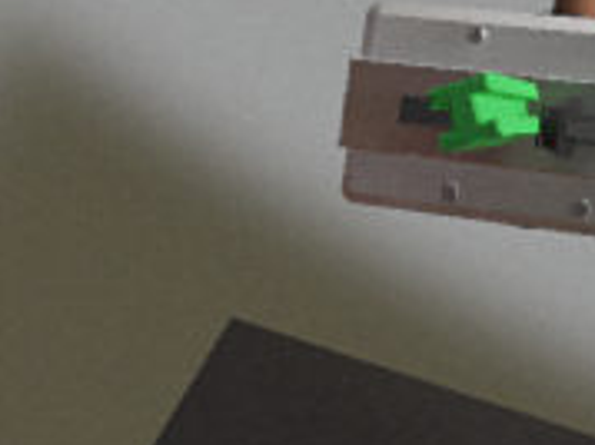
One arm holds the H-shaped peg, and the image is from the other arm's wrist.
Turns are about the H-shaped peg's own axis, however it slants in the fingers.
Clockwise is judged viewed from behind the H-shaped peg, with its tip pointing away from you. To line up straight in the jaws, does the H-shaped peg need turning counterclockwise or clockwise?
Counterclockwise
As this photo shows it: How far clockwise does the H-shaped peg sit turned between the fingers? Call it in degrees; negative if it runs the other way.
-23
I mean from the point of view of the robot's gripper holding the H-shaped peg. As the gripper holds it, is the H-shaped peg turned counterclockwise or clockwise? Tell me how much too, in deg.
Clockwise, 23 degrees
